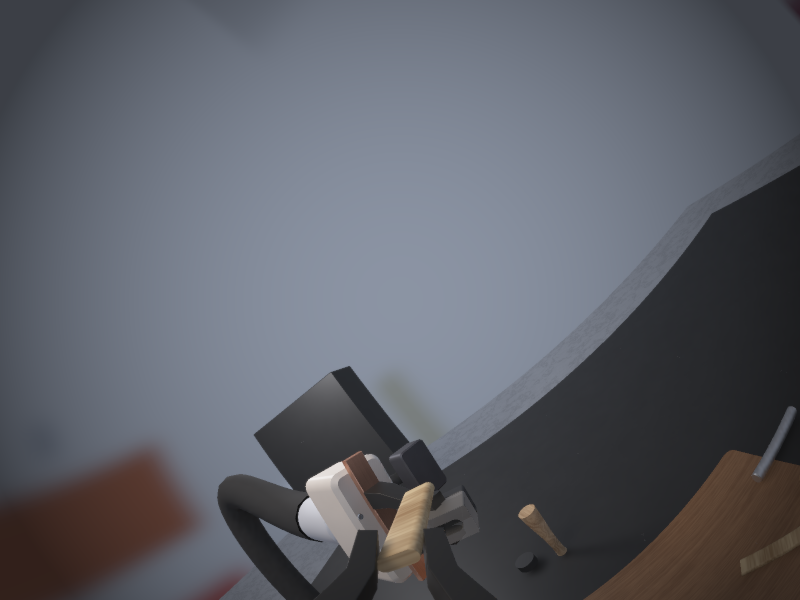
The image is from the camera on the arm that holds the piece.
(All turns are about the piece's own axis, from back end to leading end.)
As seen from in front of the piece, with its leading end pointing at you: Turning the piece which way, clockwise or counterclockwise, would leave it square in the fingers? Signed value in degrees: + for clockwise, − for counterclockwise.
-30

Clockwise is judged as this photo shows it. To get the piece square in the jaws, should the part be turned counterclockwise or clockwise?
clockwise

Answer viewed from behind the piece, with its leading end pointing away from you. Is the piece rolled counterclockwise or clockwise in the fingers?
counterclockwise

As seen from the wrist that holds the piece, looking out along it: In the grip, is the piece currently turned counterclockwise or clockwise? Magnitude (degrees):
counterclockwise, 30°
